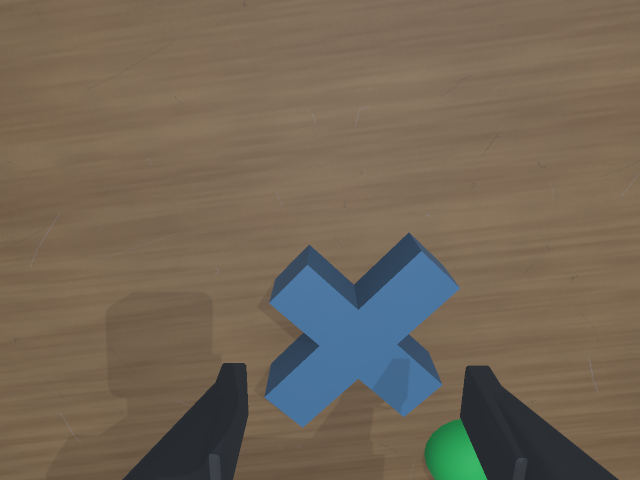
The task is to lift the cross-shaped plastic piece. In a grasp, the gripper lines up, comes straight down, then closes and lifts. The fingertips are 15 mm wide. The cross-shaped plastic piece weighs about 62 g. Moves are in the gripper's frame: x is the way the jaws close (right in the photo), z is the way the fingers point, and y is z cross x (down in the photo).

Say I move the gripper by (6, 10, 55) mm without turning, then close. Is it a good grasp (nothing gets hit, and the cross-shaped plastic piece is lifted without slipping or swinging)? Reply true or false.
true
